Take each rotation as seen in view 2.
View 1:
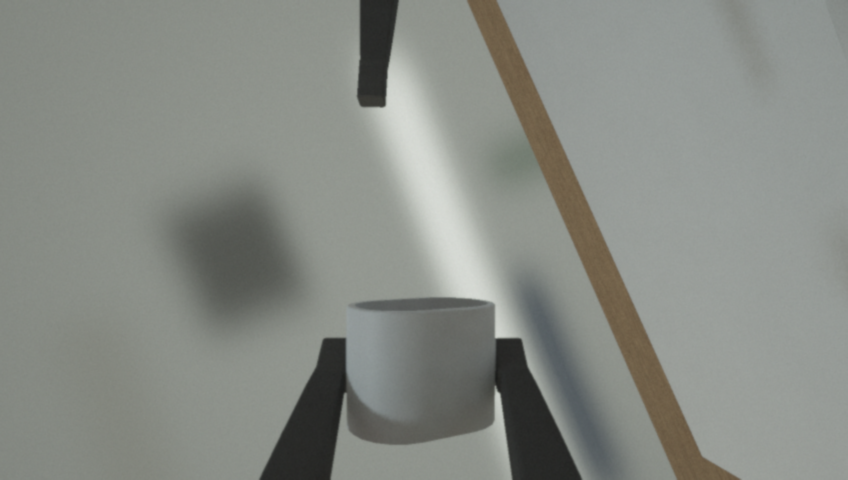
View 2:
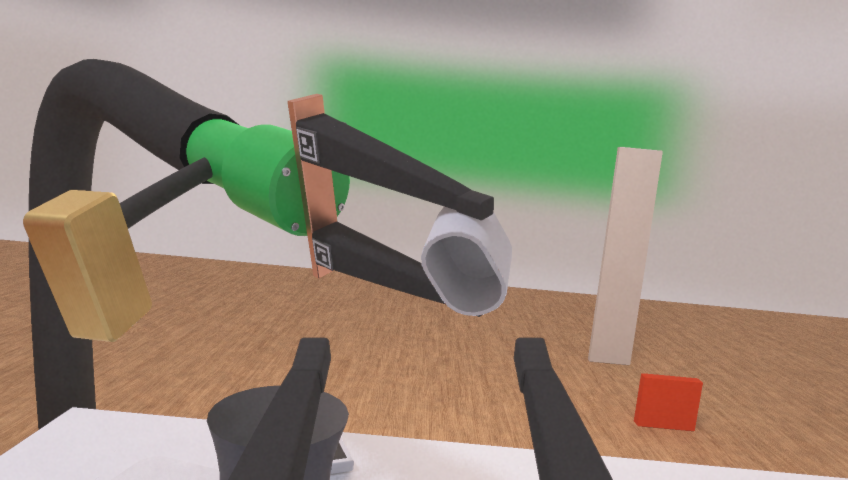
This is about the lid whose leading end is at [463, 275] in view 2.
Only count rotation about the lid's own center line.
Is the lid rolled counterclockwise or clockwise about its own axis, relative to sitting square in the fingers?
counterclockwise
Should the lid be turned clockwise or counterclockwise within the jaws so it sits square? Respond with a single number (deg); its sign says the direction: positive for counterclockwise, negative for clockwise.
-29
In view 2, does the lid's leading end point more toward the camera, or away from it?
toward
